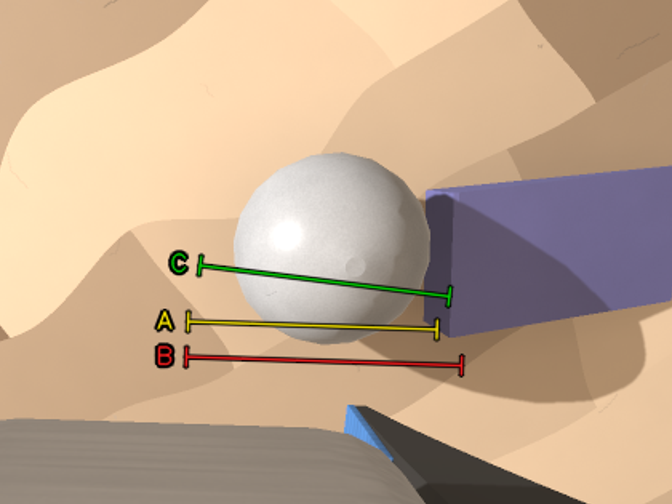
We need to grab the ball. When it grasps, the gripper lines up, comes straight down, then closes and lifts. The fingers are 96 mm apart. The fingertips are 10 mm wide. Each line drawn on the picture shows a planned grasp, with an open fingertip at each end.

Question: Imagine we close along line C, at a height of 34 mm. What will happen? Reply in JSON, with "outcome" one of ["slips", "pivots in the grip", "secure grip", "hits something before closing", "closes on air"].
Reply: {"outcome": "secure grip"}
